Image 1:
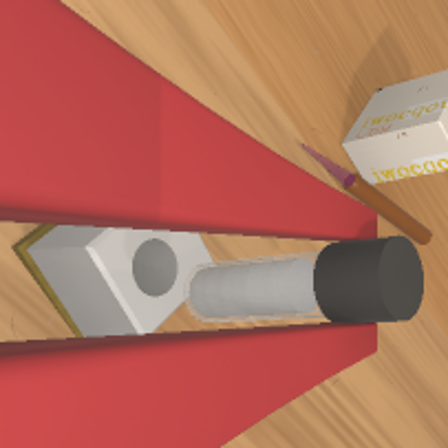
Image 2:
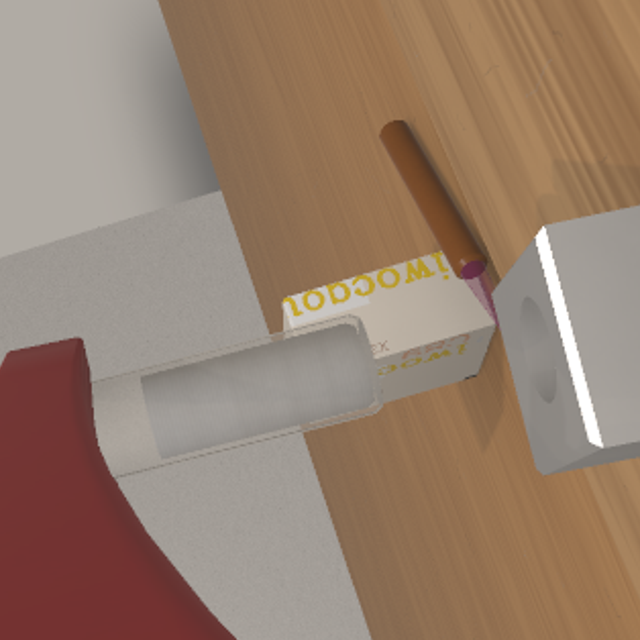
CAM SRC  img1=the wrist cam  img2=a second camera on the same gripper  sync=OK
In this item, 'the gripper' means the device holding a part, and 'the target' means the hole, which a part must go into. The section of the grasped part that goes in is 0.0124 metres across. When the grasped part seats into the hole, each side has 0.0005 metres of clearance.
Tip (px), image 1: x=203, y=293
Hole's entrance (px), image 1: x=155, y=267
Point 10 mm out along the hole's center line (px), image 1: x=185, y=267
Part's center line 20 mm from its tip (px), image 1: x=275, y=287
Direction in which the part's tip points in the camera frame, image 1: [-0.80, 0.06, 0.60]
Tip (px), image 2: x=370, y=361
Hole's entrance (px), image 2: x=537, y=349
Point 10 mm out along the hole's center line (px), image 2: x=456, y=366
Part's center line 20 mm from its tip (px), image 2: x=207, y=403
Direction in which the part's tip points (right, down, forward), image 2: [0.96, -0.25, -0.13]
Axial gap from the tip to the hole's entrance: 21.2 mm
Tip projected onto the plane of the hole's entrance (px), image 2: x=549, y=325
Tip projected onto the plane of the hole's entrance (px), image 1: x=137, y=292

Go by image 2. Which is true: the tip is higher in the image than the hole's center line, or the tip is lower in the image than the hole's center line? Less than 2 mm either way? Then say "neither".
Higher

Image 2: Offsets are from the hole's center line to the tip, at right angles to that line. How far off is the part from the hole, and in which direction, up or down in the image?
2.6 mm up

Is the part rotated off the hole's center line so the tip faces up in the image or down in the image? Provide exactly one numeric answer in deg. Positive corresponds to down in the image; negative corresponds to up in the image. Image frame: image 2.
-3.0

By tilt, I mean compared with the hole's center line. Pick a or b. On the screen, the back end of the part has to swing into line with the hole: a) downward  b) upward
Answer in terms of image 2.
b

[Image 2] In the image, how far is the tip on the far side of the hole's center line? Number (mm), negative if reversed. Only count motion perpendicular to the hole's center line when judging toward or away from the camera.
-7.2

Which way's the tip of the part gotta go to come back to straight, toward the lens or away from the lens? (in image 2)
Away

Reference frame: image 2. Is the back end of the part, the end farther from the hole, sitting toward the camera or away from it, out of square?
Away from it

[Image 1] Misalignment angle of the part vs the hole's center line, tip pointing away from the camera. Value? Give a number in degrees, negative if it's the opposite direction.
-0.3
